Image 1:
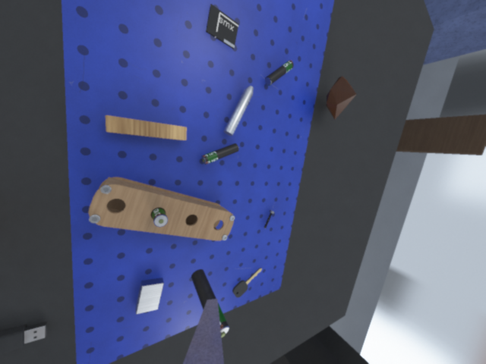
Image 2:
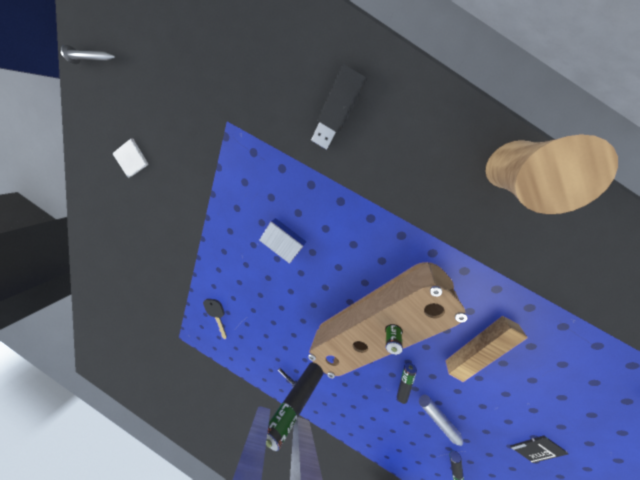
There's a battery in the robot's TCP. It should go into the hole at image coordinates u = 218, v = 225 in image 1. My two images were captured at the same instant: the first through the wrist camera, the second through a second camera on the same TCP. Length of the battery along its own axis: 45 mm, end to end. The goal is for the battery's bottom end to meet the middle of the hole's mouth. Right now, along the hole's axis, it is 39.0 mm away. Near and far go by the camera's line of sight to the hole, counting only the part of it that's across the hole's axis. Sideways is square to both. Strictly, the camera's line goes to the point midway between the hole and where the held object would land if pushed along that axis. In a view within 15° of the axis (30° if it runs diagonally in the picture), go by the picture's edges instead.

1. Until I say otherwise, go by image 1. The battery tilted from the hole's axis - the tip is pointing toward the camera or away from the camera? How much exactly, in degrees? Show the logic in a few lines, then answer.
Tip at [197, 273]
30 mm back along its center line: [212, 310]
If it were straight, that would be at [212, 303]
The difference has a component of 6.5 px away from the camera
At about 1.0 px/mm, that's 6.5 / 1.0 = 6.5 mm
Its back end leans asin(6.5 / 30) = 13° that way, so its tip points toward the camera
So: toward, 13 degrees
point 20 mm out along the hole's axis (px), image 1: [227, 233]
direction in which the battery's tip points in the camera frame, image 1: [-0.51, -0.43, 0.74]
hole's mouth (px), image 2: [332, 360]
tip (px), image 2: [316, 369]
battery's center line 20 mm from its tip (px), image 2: [298, 396]
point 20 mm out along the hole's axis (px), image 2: [326, 383]
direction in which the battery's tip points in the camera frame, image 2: [0.50, -0.30, 0.81]
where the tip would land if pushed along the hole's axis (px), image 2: [330, 323]
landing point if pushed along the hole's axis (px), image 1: [184, 248]
